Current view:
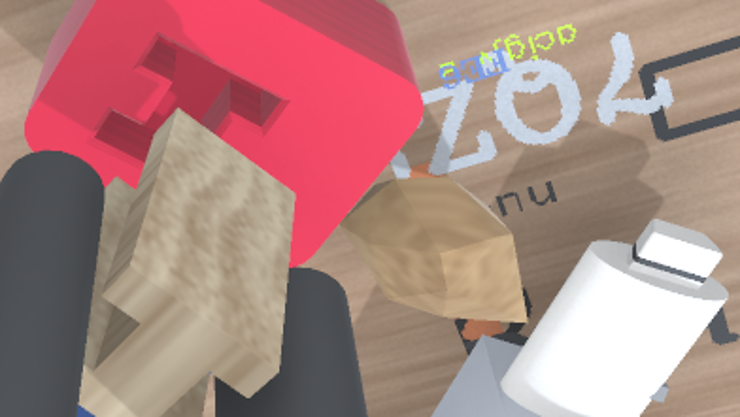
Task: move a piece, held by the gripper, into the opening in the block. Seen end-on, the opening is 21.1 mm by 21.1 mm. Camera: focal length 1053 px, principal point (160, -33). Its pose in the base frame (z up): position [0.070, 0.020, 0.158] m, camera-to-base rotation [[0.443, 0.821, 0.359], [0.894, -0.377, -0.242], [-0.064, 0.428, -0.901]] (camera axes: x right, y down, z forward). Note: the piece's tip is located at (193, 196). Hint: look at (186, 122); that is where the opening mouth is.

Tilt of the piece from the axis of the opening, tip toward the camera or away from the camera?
away
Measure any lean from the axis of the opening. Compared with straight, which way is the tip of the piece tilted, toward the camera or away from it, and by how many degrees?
Away from the camera, 2°
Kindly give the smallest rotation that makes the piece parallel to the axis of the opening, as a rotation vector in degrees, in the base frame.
[-5, 5, 0]
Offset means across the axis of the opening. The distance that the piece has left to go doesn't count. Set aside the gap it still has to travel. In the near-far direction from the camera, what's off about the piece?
It's too far from the camera.
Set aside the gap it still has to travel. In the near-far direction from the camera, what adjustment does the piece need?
Move it nearer the camera.
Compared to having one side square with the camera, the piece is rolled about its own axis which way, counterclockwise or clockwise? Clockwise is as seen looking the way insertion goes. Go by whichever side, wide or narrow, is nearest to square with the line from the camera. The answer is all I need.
clockwise
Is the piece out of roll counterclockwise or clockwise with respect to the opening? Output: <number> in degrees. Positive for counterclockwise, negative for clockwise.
-7
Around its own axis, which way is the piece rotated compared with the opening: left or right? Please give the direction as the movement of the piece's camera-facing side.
right
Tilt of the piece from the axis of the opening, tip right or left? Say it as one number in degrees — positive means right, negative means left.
6
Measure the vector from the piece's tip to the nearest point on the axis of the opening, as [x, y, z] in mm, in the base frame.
[-4.6, 0.6, 0.0]
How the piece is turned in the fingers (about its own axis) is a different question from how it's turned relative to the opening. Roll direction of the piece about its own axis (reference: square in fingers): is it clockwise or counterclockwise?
clockwise
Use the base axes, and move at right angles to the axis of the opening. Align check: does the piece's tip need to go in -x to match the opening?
yes
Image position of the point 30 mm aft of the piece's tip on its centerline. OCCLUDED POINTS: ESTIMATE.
(156, 345)
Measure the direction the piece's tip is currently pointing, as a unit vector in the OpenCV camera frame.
[0.17, -0.39, 0.91]
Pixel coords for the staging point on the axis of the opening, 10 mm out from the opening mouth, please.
(183, 161)
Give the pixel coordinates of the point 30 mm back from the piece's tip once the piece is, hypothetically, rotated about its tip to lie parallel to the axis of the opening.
(184, 355)
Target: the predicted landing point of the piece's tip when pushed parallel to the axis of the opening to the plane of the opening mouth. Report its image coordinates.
(195, 146)
